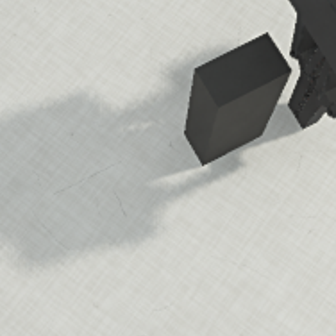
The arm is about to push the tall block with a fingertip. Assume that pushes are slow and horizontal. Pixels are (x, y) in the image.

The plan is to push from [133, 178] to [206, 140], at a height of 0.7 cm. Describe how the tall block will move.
It slides along with almost no turn.

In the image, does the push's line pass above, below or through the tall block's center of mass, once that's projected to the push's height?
Through it

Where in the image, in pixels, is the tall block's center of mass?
[232, 105]

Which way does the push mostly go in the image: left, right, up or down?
right
